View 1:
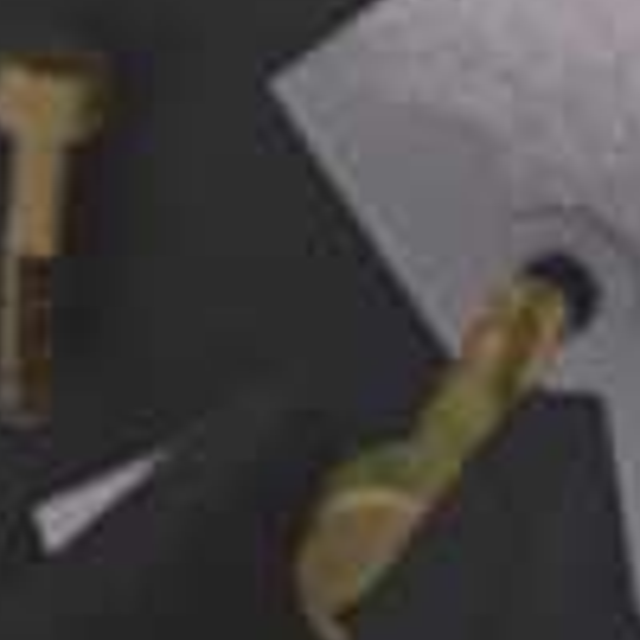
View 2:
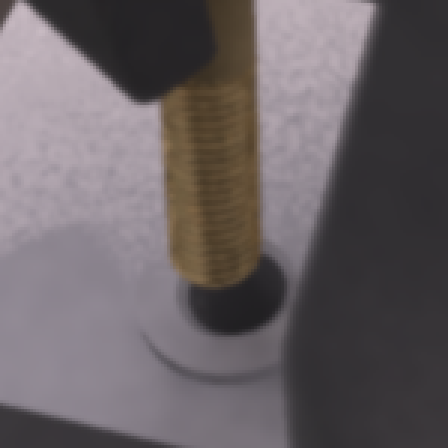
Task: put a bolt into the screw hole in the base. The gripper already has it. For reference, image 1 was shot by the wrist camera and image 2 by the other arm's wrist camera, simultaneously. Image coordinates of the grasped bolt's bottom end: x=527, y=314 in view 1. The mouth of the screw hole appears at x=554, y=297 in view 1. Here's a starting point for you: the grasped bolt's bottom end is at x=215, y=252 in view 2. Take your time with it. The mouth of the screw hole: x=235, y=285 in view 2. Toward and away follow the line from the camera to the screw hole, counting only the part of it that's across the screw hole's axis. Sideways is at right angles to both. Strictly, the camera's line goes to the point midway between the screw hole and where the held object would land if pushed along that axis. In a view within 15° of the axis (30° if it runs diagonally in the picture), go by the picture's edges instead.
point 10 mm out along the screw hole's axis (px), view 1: x=520, y=339
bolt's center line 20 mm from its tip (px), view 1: x=481, y=405
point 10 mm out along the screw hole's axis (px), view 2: x=220, y=223
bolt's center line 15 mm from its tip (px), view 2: x=210, y=136
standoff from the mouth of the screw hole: 5.7 mm
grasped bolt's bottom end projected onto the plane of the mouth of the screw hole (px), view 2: x=224, y=287
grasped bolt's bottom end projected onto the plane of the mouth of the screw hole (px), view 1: x=546, y=291
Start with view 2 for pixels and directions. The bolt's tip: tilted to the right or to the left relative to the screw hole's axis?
left
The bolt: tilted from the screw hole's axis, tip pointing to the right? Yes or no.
no
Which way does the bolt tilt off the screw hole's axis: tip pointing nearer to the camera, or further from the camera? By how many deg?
nearer, 4°
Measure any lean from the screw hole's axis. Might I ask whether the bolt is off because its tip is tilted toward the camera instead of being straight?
Yes
